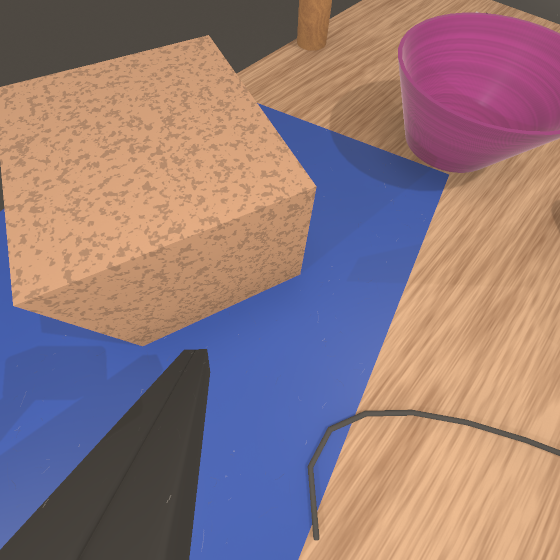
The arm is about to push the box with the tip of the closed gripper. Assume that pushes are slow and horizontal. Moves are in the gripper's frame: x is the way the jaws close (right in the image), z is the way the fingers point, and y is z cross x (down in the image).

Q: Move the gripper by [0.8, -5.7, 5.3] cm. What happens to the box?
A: It slides, and turns counterclockwise by about 15° (seen from above).

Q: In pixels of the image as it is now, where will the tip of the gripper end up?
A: [227, 213]

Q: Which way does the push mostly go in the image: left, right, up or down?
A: up

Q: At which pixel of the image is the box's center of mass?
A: [174, 198]

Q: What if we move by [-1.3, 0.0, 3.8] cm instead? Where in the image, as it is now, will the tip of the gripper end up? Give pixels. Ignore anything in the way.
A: [193, 319]

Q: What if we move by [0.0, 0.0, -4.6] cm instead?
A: [150, 463]
